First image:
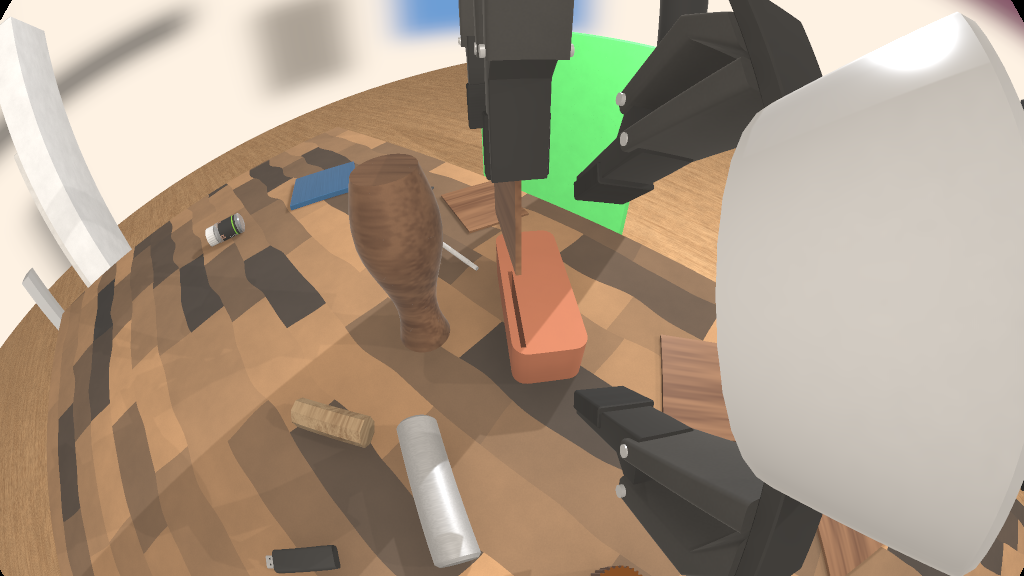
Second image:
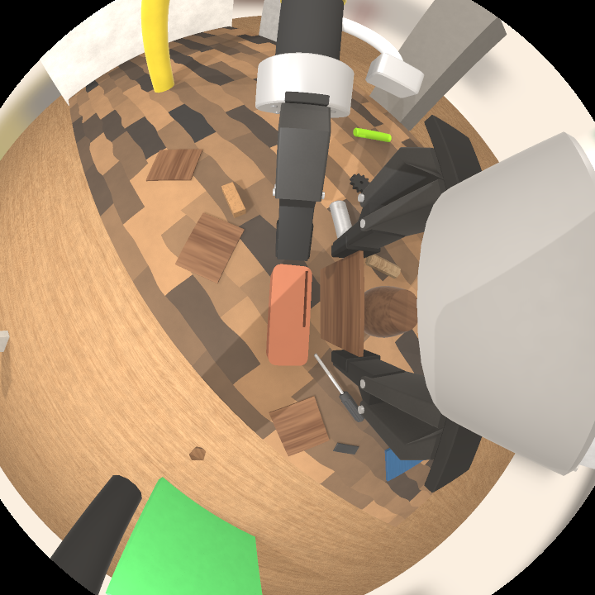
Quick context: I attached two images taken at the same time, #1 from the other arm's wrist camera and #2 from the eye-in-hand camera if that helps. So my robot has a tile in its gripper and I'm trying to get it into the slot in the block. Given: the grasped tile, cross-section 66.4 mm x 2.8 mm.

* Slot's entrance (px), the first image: (516, 305)
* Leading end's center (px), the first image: (506, 239)
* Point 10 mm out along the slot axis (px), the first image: (516, 295)
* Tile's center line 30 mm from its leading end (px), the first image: (505, 192)
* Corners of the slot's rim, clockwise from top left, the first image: (507, 271), (512, 271), (526, 347), (521, 347)
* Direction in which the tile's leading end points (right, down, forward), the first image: [0.01, 0.74, 0.68]
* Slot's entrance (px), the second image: (305, 298)
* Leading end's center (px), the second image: (321, 303)
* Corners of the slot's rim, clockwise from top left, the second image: (305, 270), (308, 271), (305, 327), (302, 327)
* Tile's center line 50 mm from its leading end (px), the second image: (342, 303)
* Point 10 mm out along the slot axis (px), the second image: (307, 297)
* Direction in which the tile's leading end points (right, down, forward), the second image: [-0.19, 0.00, 0.98]
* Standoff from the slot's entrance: 48 mm
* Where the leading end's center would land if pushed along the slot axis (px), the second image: (308, 306)
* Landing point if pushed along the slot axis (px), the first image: (507, 296)
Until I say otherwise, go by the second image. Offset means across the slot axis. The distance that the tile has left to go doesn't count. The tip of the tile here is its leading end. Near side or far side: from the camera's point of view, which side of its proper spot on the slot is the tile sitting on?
Far side
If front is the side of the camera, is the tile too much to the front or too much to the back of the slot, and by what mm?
Too much to the back, 1 mm.
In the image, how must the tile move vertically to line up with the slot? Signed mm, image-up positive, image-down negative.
+10 mm
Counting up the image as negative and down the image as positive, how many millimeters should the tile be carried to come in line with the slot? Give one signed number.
-10 mm
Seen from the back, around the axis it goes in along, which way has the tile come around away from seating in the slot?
Counterclockwise
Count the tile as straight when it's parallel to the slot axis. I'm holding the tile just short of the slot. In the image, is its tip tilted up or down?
Up
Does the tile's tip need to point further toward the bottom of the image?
Yes
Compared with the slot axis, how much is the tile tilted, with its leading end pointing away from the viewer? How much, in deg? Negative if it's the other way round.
1
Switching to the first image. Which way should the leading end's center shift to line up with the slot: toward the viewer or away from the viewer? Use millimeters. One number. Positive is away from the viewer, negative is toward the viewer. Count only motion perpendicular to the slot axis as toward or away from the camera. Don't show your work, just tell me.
-8
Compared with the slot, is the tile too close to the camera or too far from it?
Too far
